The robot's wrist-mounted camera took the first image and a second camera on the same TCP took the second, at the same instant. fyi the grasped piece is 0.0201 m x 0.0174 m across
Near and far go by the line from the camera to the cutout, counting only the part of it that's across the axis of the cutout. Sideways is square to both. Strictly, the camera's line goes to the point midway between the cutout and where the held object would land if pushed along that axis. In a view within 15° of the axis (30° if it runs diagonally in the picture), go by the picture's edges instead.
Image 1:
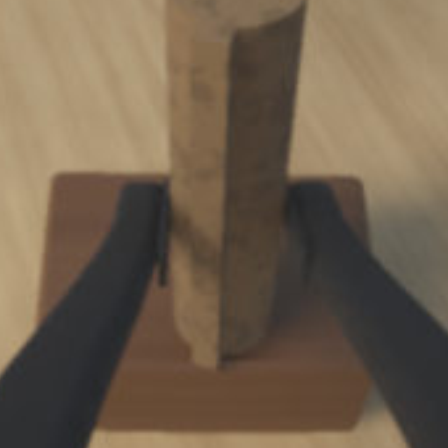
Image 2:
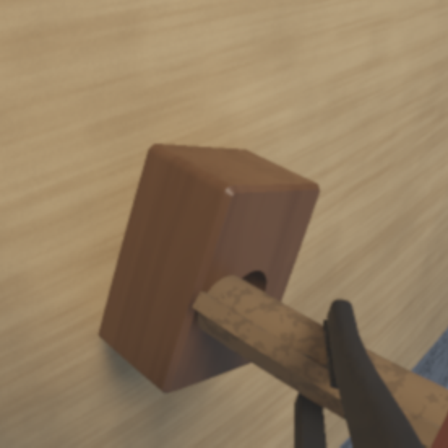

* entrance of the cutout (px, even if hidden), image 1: (223, 261)
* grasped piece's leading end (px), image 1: (222, 313)
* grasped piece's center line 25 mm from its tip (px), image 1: (225, 236)
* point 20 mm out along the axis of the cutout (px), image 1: (229, 199)
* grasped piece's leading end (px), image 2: (220, 304)
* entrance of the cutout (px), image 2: (245, 298)
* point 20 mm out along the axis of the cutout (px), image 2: (301, 332)
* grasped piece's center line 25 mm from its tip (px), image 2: (295, 349)
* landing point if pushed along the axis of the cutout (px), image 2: (220, 303)
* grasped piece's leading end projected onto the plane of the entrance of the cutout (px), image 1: (222, 314)
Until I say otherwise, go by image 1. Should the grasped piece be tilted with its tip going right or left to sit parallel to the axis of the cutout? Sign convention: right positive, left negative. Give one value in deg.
-1.4
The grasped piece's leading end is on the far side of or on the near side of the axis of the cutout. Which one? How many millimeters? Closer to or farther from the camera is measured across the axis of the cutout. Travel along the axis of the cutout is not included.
near side, 11 mm
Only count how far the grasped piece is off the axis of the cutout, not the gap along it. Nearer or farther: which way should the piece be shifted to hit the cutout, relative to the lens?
Farther
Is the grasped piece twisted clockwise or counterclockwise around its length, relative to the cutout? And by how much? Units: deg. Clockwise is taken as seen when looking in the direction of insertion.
clockwise, 17.1°
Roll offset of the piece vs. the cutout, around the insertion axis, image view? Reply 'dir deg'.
cw 17.1
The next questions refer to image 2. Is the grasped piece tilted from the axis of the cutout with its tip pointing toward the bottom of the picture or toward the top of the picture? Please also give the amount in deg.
down, 1.3°
